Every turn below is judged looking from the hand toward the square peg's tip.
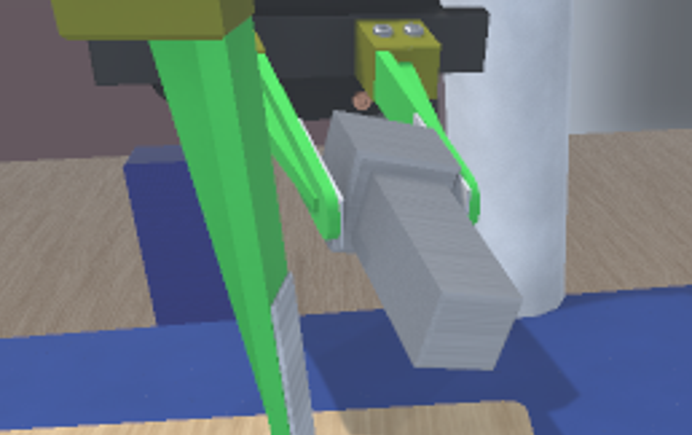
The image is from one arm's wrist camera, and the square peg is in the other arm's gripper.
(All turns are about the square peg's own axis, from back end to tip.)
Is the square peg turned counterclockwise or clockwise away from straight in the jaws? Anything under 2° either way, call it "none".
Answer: Counterclockwise
